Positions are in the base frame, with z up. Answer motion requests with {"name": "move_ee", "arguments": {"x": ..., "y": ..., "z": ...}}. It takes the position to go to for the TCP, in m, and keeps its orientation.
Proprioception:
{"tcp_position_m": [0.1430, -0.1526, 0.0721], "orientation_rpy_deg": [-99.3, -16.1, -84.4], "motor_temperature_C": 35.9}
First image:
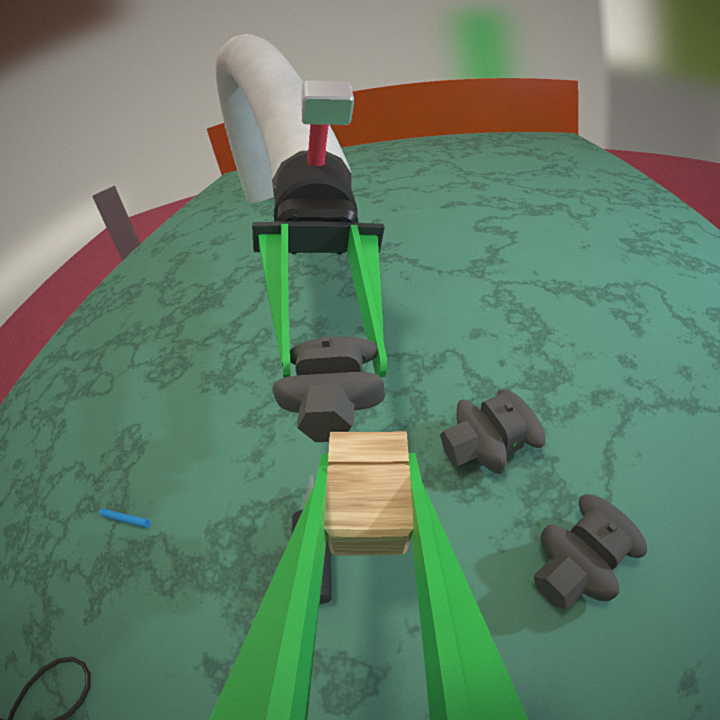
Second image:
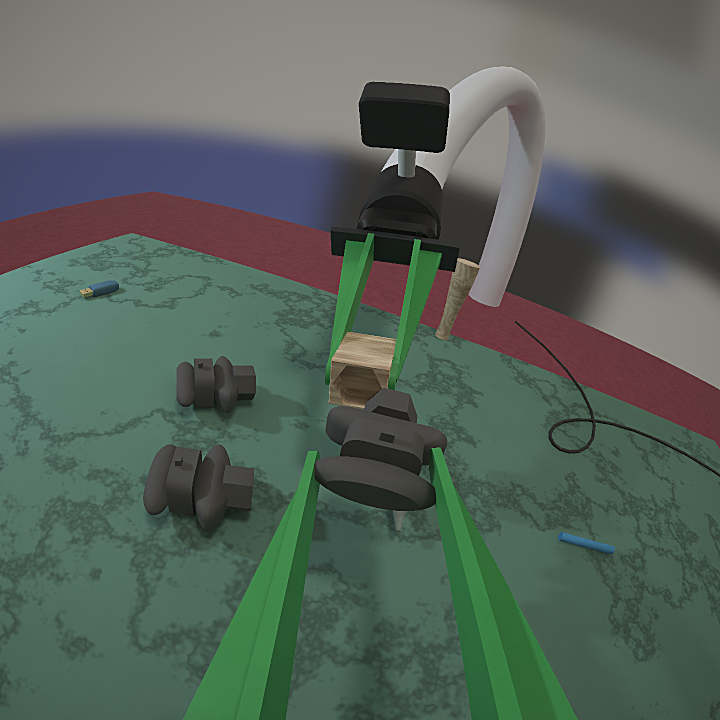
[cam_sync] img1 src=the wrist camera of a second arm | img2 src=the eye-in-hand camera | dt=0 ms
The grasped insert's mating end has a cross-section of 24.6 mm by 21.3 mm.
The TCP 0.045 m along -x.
{"name": "move_ee", "arguments": {"x": 0.0980, "y": -0.1526, "z": 0.0721}}
